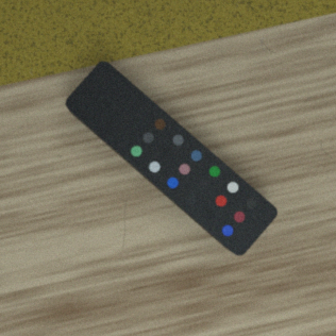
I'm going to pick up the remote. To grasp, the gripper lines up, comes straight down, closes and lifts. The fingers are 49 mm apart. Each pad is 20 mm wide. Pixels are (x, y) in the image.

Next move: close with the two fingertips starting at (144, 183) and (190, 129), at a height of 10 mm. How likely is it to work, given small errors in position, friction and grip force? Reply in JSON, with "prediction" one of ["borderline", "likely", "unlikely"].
{"prediction": "likely"}
